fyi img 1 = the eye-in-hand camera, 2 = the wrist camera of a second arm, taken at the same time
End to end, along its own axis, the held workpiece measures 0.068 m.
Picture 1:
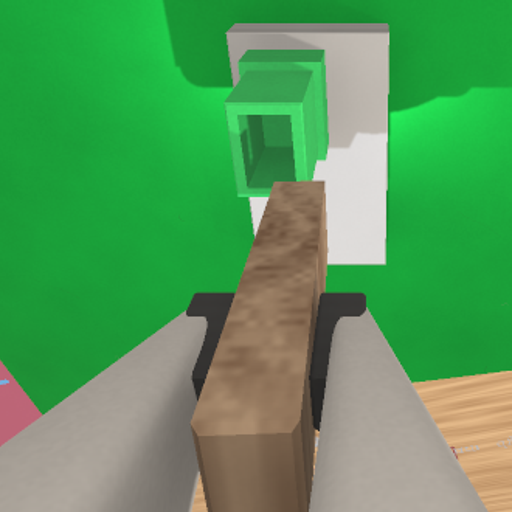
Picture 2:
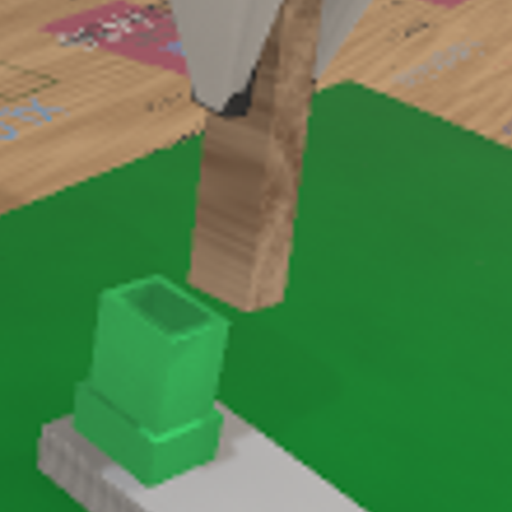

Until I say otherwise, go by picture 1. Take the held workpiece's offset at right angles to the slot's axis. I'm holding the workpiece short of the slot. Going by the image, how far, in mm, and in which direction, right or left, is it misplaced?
11.0 mm, right

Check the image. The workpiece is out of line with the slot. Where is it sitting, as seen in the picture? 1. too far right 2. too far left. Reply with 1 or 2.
1

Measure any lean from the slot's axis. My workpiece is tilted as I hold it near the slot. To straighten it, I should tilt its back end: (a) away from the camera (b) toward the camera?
a

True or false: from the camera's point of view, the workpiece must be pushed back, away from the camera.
False

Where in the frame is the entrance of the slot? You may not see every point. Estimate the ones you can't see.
(268, 153)

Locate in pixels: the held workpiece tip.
(302, 215)

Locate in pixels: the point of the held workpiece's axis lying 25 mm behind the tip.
(291, 274)

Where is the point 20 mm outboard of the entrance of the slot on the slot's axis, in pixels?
(250, 197)

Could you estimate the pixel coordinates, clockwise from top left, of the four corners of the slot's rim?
(237, 115), (290, 115), (296, 188), (247, 188)

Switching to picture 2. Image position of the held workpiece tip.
(235, 295)

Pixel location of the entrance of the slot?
(165, 305)

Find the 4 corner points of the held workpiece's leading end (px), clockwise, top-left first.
(193, 286), (224, 278), (276, 304), (246, 313)

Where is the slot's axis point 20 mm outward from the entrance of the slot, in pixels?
(178, 222)

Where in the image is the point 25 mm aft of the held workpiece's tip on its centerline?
(249, 181)

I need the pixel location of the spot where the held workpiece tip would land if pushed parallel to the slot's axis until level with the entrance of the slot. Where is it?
(229, 322)

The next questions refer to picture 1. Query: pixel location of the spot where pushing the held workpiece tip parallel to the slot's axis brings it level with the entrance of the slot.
(305, 200)

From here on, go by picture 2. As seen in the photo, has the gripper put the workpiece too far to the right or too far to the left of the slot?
It has put it too far to the right.

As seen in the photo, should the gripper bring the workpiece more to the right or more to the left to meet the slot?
It should bring it more to the left.
